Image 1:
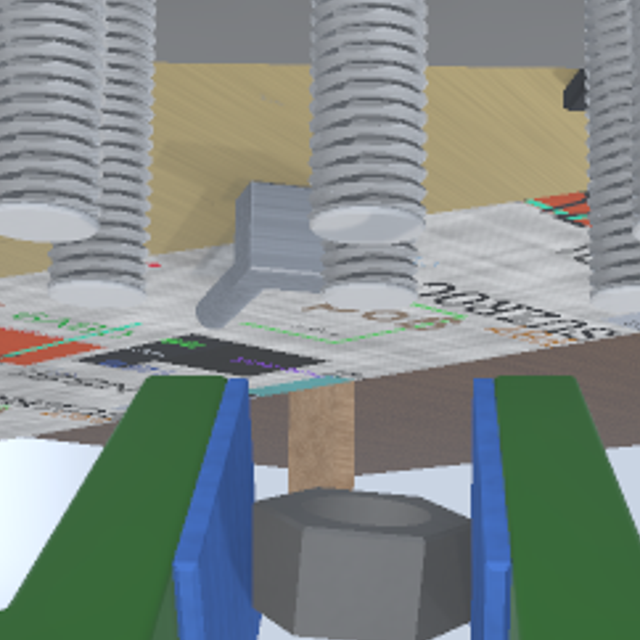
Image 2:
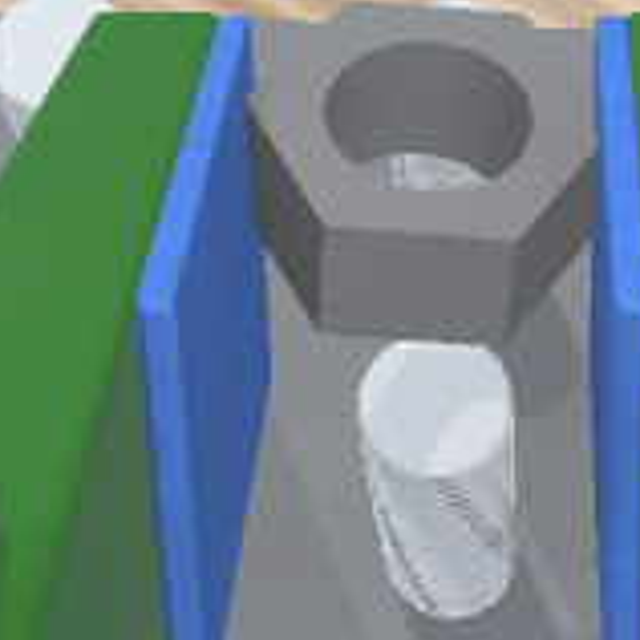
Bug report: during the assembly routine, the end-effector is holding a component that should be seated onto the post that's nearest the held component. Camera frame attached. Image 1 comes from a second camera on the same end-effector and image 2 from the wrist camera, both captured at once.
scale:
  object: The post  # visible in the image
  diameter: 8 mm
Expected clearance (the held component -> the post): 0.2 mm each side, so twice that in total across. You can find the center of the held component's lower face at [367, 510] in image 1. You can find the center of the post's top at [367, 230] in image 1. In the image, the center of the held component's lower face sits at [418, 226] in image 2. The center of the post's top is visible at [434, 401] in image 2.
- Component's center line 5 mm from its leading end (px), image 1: [359, 585]
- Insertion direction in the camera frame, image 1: [0.00, -0.99, 0.15]
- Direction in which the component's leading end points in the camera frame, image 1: [0.10, -0.98, -0.14]
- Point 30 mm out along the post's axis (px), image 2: [405, 123]
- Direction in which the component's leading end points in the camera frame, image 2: [-0.10, 0.71, 0.69]
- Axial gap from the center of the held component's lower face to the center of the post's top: 18.4 mm
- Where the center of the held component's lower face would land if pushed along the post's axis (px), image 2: [434, 380]
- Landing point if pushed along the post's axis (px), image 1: [368, 234]

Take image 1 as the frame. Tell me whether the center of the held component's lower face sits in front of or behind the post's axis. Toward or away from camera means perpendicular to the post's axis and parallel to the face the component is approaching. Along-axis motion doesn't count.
Behind

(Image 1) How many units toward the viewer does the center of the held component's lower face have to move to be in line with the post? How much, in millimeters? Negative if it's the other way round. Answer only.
1.1

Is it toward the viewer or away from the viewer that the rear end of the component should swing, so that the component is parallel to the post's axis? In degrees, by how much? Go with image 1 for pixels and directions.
17.5° toward

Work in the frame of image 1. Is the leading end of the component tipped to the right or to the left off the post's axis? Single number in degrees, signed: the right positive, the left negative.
5.0

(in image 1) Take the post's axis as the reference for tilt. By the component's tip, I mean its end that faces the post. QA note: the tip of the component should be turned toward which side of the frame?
Left

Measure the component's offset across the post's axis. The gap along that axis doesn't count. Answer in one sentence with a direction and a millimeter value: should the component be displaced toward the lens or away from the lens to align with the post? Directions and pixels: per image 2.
It should be displaced 1.1 mm toward the lens.

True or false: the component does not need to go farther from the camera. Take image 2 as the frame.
True
